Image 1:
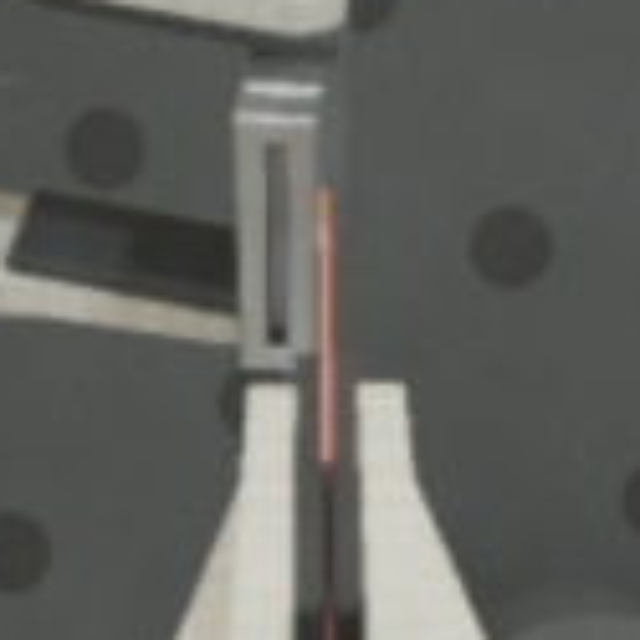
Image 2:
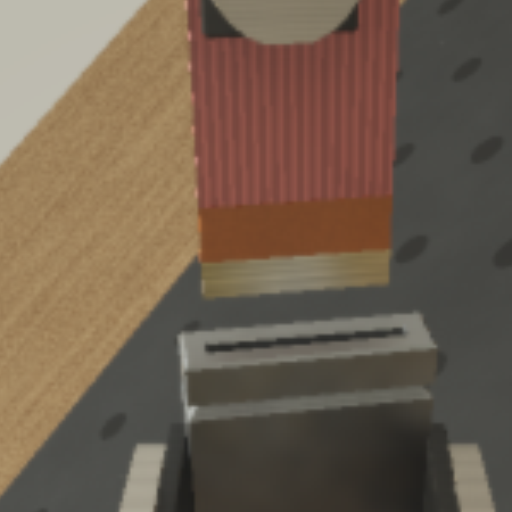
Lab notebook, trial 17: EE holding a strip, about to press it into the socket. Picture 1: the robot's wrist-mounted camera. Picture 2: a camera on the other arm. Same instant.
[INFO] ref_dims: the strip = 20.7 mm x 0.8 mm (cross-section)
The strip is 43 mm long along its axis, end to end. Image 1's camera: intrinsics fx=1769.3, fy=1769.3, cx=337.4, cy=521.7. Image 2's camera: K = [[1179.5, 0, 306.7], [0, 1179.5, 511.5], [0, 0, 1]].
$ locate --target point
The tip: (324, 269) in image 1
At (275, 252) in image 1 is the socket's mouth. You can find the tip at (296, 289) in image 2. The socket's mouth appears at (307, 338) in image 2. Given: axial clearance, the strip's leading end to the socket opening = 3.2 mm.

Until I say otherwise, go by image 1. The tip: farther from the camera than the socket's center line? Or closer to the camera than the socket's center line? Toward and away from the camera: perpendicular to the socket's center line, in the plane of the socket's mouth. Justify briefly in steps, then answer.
Image 1: tip at (324, 269), socket at (275, 252)
Image 2: tip at (296, 289), socket at (307, 338)
Let g be the gap along the axis, d the offset away from image 1's camera, and s the offset to the right in image 1
s ≈ 4.8 mm
In image 1 it looks 0.5 mm out along the axis: 0.51 g + 0.86 d - 0.02 s = 0.5
In image 2 it looks 5.2 mm out along the axis: 0.86 g + 0.52 s = 5.2
Solving: g = 3.1 mm, d = -1.2 mm
Answer: Closer

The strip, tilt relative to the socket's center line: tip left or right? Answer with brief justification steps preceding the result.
Tip at (324, 269)
30 mm back along its center line: (327, 467)
If it were straight, that would be at (289, 462)
The difference has a component of 38.4 px right
At about 12.61 px/mm, that's 38.4 / 12.61 = 3.0 mm
Its rear end leans asin(3.0 / 30) = 6° that way, so its tip points left
Answer: Left

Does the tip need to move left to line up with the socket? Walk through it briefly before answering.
Tip at (324, 269), socket at (275, 252)
Gap along the axis ≈ 3.2 mm
Pushed straight in, it lands at (327, 251)
Its miss has a component of 51.1 px right
Scale that way ≈ 10.65 px/mm
Offset = 51.1 / 10.65 = 4.8 mm
Answer: Yes

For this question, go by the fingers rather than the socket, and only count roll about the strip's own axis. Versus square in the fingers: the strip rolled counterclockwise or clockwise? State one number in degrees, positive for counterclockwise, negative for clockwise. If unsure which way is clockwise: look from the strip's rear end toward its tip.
0

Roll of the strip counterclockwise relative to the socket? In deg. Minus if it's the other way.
1
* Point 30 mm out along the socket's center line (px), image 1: (232, 438)
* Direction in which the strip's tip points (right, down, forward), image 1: [-0.01, -0.63, 0.77]
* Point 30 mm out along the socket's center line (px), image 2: (308, 56)
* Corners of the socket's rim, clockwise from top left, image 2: (206, 342), (402, 325), (406, 333), (208, 351)
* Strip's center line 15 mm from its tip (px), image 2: (295, 153)
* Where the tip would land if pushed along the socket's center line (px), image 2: (296, 315)
